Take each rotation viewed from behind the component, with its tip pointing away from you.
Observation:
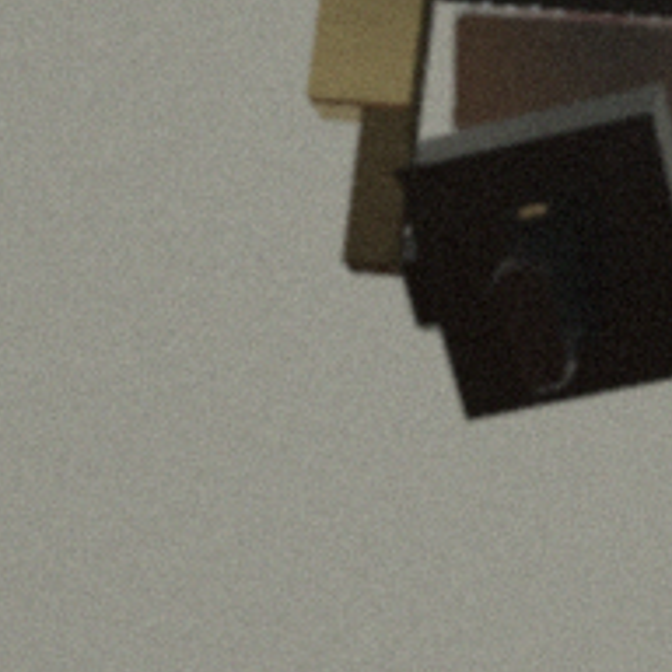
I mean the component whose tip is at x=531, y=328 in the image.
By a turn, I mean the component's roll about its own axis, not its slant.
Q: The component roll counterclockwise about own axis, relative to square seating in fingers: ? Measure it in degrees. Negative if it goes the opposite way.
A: -17
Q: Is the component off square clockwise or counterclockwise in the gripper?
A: Clockwise
